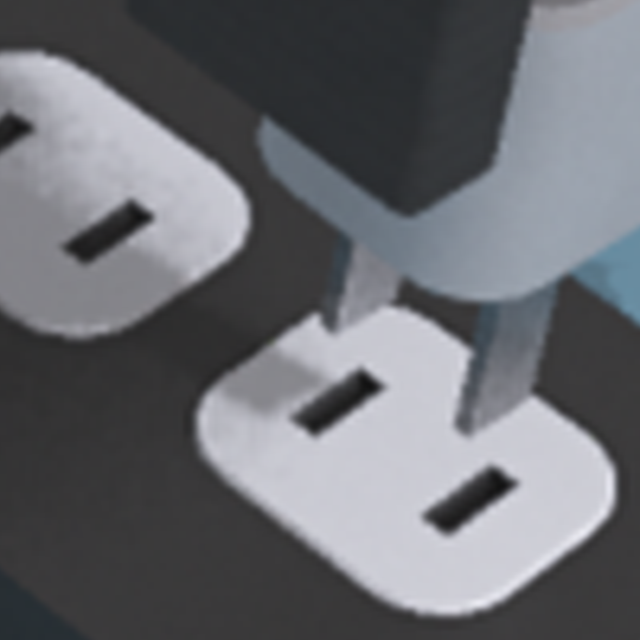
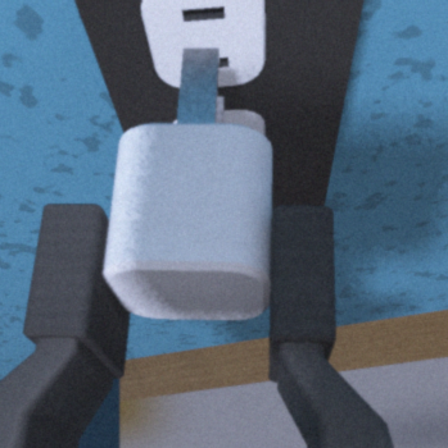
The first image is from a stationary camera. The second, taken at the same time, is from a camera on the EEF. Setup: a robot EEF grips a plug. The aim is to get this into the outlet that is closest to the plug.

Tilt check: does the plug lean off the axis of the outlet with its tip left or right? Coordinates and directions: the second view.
Right
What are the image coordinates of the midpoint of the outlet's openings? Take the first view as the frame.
(403,450)
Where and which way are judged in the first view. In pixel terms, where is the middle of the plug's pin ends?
(422,367)
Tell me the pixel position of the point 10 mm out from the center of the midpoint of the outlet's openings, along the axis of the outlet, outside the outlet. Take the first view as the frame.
(414,353)
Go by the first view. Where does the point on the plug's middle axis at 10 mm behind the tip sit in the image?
(446,262)
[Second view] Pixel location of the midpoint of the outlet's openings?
(206,40)
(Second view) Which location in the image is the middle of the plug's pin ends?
(204,75)
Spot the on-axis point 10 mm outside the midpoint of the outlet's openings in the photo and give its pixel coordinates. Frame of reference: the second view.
(209,83)
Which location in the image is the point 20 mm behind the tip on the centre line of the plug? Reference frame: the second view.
(198,167)
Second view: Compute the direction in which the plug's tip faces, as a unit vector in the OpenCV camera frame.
[0.03, -0.94, 0.35]
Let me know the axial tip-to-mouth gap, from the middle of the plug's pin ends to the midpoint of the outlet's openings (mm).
8.2
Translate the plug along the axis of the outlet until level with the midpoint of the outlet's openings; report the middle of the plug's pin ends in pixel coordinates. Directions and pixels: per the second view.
(202,39)
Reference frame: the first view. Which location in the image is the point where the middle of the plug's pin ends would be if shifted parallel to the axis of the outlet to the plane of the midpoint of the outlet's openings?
(412,447)
